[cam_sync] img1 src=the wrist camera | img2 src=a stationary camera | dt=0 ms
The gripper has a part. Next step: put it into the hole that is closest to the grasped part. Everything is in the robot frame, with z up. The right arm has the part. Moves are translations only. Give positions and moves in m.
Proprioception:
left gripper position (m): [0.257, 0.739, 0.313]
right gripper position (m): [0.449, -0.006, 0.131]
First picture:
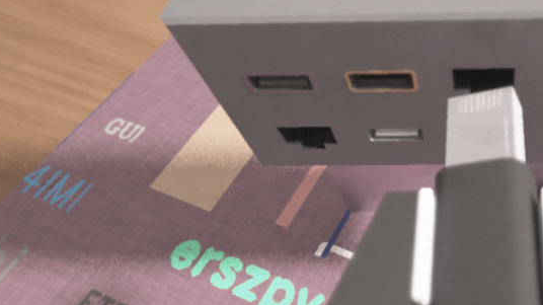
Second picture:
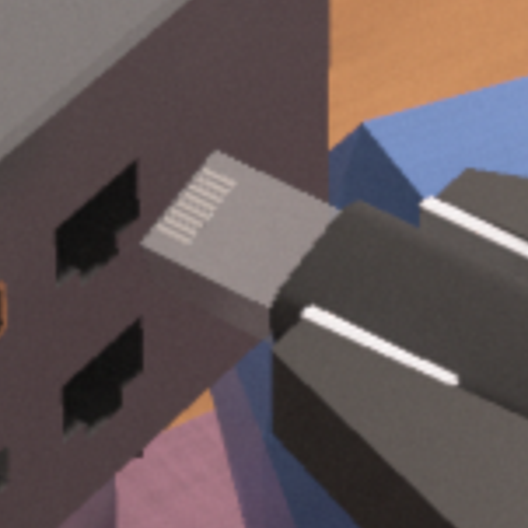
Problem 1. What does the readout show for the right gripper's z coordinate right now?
0.131 m
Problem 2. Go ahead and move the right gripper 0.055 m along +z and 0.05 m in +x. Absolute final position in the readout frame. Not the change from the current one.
[0.499, -0.006, 0.186]
